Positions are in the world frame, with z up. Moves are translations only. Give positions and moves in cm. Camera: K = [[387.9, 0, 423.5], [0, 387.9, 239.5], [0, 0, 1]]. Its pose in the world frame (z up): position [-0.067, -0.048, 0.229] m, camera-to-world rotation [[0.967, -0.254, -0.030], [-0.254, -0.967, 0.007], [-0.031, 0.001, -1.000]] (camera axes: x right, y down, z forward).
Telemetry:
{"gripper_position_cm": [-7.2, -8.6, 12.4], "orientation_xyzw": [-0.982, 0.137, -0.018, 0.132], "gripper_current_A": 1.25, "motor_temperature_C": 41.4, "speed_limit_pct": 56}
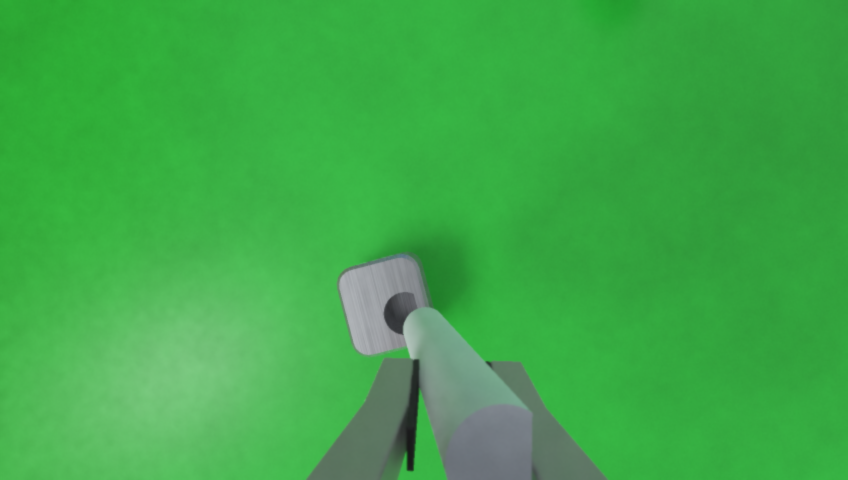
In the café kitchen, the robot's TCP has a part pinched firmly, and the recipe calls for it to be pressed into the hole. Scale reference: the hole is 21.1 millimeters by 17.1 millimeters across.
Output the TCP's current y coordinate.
-8.6 cm
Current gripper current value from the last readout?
1.25 A
